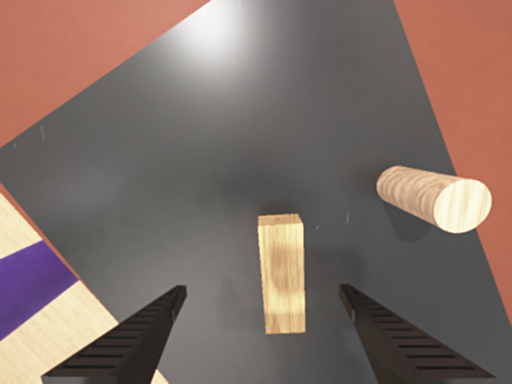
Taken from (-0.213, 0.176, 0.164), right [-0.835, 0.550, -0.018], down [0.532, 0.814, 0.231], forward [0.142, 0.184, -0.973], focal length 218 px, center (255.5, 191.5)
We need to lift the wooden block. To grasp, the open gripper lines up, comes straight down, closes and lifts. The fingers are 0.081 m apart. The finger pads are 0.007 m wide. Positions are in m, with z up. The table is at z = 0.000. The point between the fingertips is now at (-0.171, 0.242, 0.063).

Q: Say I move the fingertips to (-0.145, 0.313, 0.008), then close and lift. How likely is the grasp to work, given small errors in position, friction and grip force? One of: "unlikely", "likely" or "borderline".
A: borderline
